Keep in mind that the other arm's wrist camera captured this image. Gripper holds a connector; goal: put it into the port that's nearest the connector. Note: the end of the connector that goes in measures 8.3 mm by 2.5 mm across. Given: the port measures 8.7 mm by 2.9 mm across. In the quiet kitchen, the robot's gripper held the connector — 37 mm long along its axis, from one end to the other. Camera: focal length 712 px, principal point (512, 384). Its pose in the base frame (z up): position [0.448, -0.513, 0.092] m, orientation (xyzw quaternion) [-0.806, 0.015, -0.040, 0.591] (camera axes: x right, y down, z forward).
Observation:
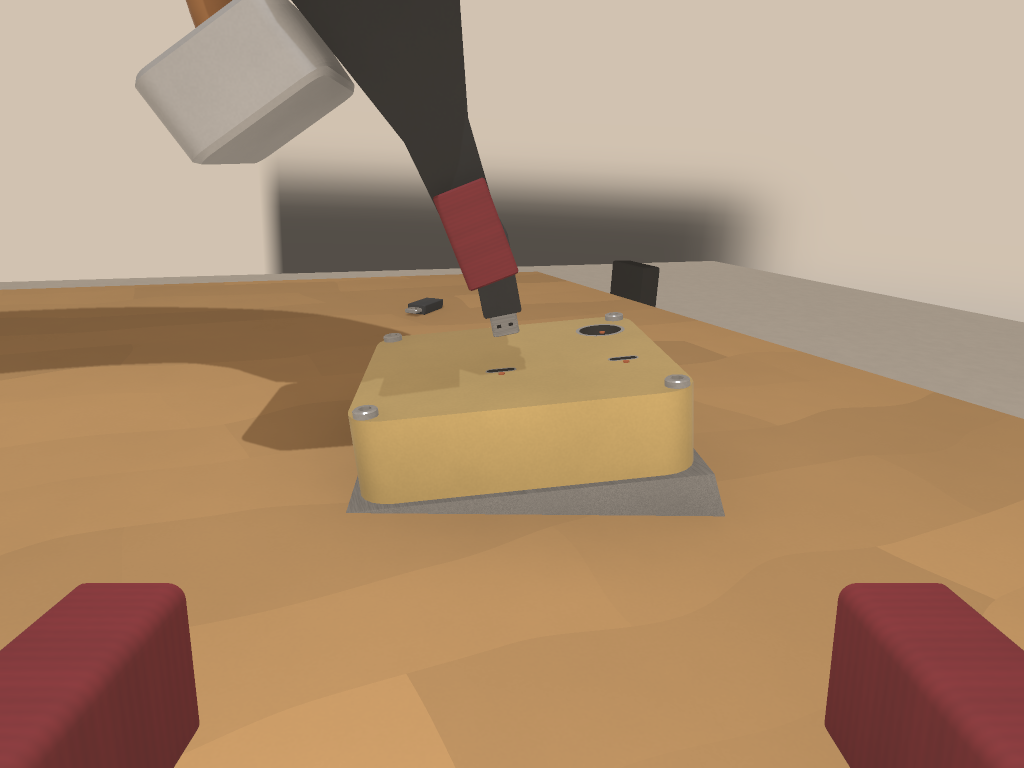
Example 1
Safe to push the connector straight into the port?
No. Tilt the connector's rear end 6° to the right and 6° further from the camera, pivoting on its tip. Move the connector 3 mm to the left and 2 mm nearer to the camera. Then guide it straight in.
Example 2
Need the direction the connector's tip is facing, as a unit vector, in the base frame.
[0.23, 0.09, -0.97]
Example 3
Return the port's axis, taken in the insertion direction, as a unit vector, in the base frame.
[0.13, 0.00, -0.99]
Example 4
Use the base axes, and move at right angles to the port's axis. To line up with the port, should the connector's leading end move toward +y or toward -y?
-y
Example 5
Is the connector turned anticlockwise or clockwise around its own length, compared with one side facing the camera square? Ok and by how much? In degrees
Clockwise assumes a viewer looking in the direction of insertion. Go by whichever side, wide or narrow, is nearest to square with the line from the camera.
1° anticlockwise
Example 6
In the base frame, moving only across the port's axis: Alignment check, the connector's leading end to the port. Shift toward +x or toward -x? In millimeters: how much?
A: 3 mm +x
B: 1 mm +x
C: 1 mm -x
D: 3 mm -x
D
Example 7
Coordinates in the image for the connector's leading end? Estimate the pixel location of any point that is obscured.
(506, 334)
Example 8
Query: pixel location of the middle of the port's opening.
(500, 370)
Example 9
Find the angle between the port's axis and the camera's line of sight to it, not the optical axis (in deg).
73
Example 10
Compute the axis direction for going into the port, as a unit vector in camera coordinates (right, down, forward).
[0.08, 0.95, 0.31]
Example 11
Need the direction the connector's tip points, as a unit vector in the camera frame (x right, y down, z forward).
[0.18, 0.90, 0.40]
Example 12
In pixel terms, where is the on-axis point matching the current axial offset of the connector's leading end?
(497, 336)
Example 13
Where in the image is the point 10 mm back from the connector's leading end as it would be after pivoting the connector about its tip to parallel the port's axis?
(503, 302)
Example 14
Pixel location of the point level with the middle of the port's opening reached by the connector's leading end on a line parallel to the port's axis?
(509, 367)
